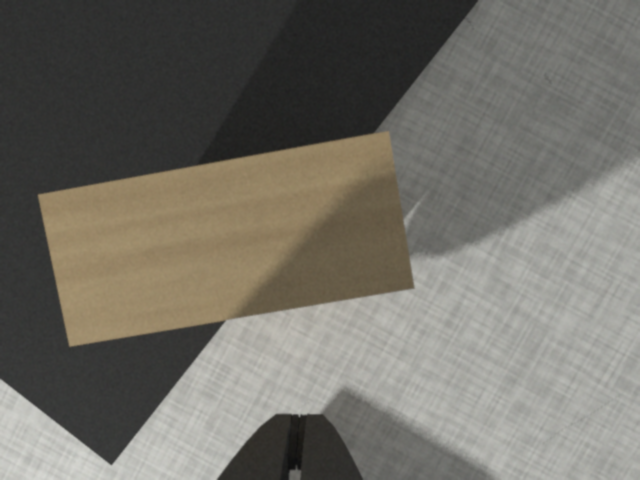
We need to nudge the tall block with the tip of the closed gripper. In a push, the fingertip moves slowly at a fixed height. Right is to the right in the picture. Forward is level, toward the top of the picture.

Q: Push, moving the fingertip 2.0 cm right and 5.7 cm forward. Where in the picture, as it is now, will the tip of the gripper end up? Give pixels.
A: (370, 218)

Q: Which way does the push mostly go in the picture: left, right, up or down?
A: up

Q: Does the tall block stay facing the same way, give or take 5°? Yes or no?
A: No
